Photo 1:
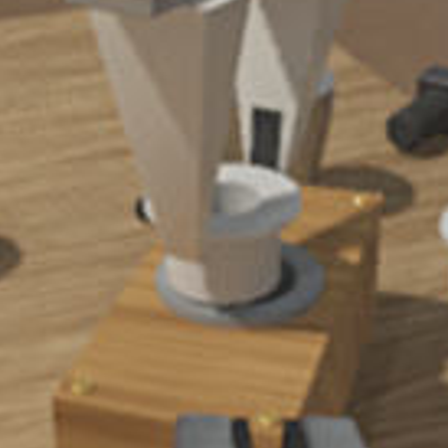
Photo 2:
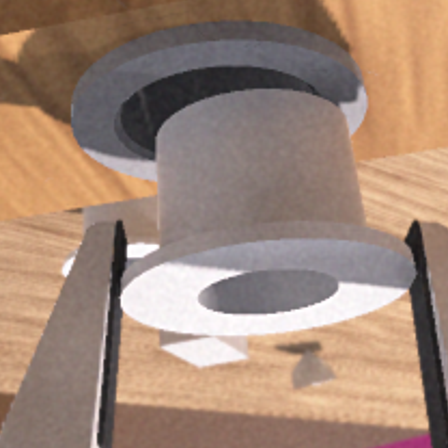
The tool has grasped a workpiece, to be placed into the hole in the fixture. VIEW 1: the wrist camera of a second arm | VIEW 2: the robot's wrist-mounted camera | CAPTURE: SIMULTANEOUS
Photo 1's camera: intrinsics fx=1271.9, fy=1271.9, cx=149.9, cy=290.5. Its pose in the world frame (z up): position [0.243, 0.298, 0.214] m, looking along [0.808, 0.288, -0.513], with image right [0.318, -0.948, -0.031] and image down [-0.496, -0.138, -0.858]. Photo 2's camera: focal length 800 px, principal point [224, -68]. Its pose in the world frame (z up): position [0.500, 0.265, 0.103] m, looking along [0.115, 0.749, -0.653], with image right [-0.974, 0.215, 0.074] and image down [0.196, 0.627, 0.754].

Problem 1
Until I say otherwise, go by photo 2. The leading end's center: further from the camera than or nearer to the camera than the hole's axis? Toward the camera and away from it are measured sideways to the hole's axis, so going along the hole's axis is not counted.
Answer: Further

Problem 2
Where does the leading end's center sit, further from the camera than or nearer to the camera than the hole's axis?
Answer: Further

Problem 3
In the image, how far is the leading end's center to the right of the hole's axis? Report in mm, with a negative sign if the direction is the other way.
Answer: +4.5

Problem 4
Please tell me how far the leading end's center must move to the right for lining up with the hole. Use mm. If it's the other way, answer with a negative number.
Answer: -4.5
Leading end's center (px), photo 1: [223, 274]
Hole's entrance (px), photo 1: [239, 274]
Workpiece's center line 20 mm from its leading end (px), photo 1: [223, 205]
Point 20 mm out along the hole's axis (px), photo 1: [240, 205]
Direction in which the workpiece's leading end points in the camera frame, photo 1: [0.03, 0.86, 0.51]
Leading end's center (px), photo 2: [252, 137]
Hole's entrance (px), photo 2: [220, 122]
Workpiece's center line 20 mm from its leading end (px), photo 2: [266, 276]
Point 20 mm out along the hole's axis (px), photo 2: [231, 260]
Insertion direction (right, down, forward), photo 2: [-0.07, -0.75, 0.65]
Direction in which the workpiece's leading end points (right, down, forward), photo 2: [-0.07, -0.76, 0.65]
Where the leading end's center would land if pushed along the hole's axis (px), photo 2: [251, 127]
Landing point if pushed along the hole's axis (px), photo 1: [223, 280]
